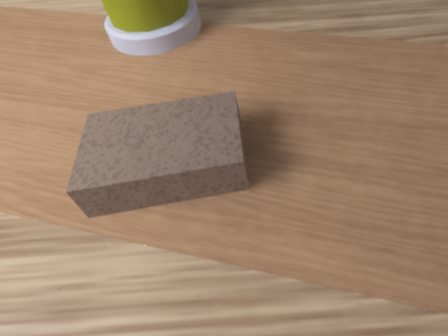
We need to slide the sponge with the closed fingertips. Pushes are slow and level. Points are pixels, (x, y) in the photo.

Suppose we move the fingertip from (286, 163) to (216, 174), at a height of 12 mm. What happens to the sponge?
It slides, and turns clockwise by about 15° (seen from above).
